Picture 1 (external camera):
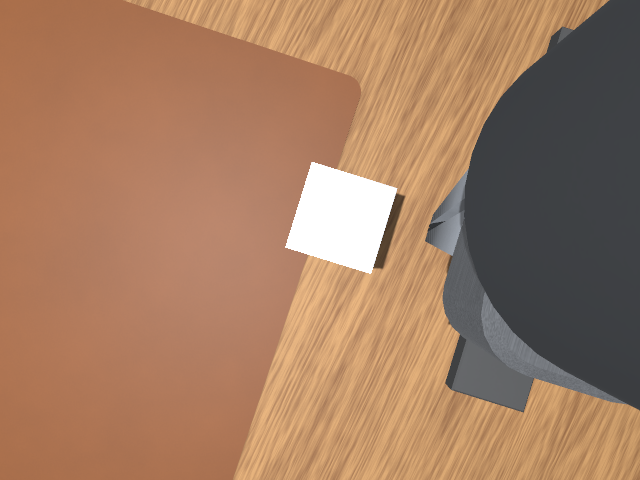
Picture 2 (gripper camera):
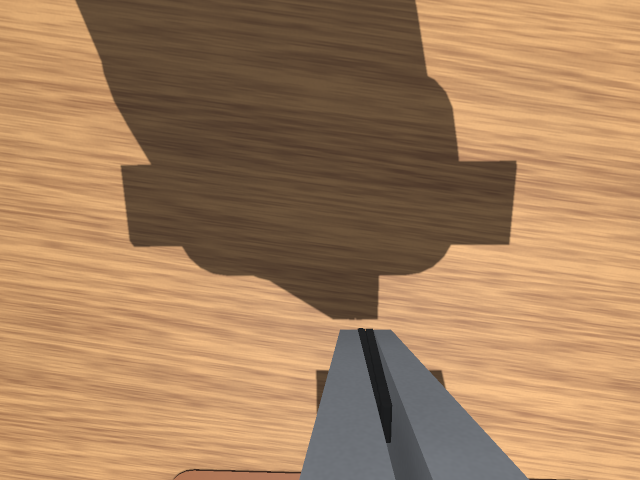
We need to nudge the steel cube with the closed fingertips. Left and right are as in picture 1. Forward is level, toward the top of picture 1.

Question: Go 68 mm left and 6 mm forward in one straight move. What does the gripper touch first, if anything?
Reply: The steel cube
